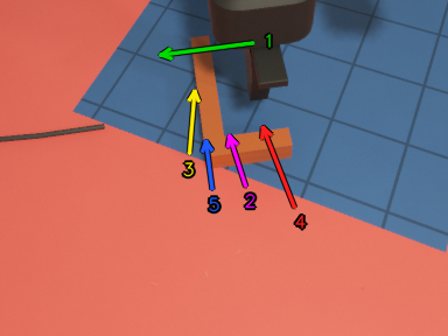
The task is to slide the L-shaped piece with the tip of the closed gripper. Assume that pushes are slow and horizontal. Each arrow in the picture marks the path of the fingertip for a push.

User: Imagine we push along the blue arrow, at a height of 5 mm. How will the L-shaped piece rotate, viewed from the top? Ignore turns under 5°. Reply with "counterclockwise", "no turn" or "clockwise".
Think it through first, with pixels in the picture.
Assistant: The push goes from [212, 188] to [206, 141].
In the picture, it goes mostly up.
The center of mass is at [222, 112].
The push's line passes left of the center of mass.
Pushing up, left of the center of mass, turns it clockwise.
Answer: clockwise
